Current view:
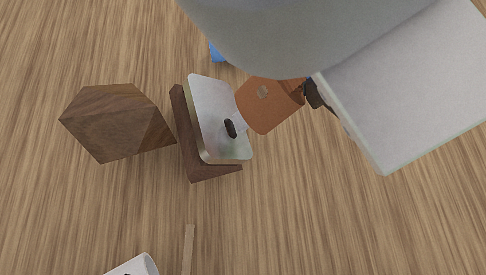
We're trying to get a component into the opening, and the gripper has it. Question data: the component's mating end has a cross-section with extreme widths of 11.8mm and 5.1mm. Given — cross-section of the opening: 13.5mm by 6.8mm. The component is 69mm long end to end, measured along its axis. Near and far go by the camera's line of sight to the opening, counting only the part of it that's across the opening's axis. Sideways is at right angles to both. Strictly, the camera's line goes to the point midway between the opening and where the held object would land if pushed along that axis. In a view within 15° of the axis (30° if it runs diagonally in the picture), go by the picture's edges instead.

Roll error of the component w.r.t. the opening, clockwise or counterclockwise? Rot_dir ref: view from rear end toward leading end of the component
counterclockwise
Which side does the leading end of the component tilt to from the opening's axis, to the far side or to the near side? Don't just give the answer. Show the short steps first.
If it were straight, the component would be seen about 52° from end-on
It's seen about 54° from end-on
Its rear end leans 54 - 52 = 2° to the far side, so its leading end points to the near side
Answer: near side
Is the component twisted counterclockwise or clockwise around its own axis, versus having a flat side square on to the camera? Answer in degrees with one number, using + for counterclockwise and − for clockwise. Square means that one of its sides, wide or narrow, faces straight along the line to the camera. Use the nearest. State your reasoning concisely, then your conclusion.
Across its leading end, its midline runs from (233, 115) to (241, 132)
Square to the camera, that would run from (230, 116) to (244, 131)
So it's rolled about 23° clockwise
Answer: -23
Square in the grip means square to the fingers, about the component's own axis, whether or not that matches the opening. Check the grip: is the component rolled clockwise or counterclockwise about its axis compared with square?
clockwise
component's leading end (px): (237, 124)
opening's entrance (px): (230, 128)
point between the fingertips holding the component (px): (300, 72)
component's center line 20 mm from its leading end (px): (260, 103)
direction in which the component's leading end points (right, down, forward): [-0.62, 0.51, 0.60]
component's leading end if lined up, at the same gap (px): (235, 124)
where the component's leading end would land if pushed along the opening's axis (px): (232, 128)
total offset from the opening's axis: 1.7 mm
